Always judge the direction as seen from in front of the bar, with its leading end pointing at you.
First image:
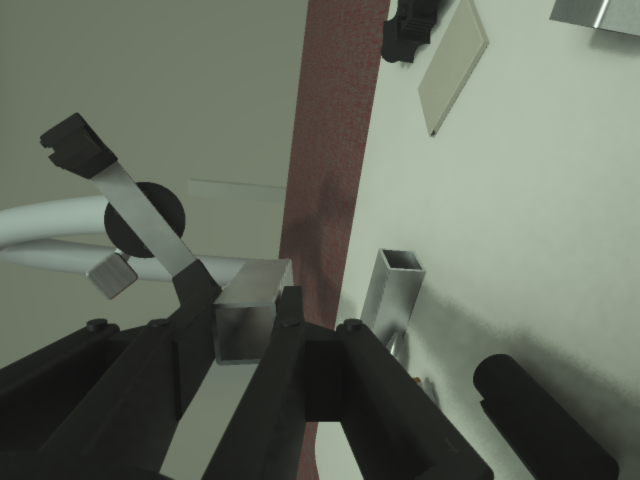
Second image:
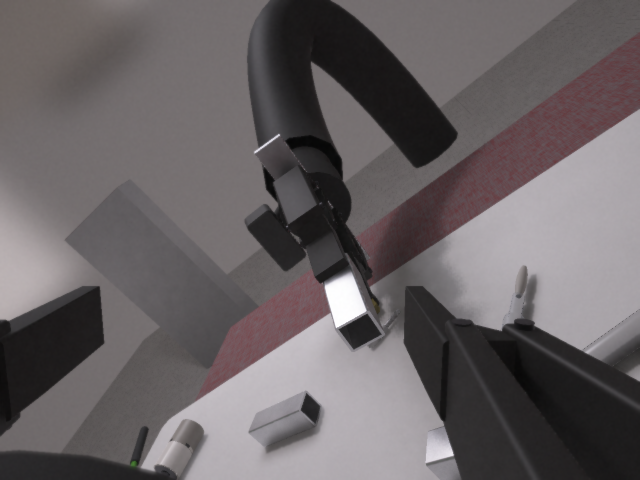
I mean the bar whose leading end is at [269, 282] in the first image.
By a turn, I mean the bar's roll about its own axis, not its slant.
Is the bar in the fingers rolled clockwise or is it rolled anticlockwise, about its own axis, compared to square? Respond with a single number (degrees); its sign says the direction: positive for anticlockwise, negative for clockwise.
-4
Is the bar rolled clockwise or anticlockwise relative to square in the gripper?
Clockwise
